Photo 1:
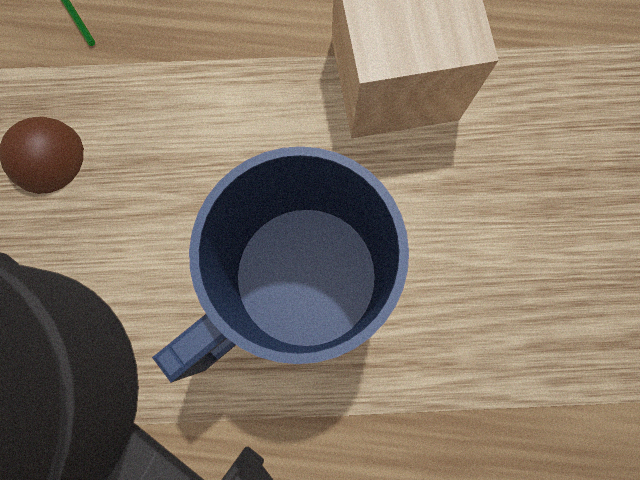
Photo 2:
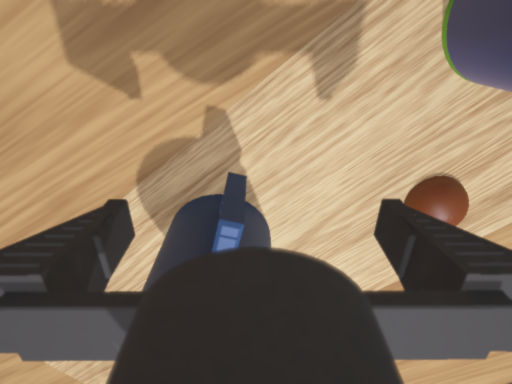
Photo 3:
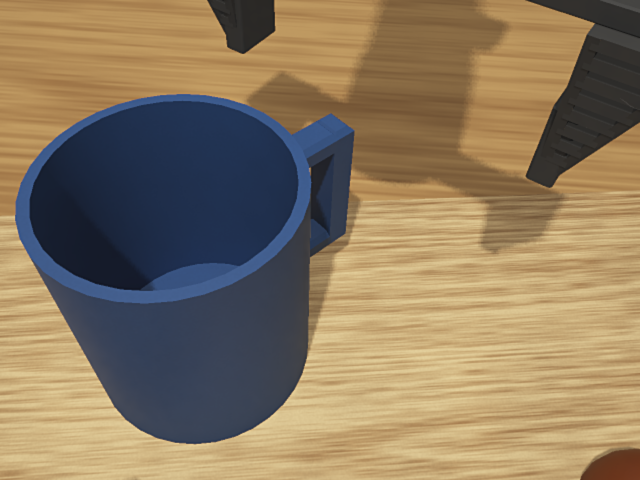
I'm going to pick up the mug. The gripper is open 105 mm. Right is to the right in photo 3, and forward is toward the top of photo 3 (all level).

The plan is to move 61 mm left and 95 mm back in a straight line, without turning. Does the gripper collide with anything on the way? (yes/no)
yes
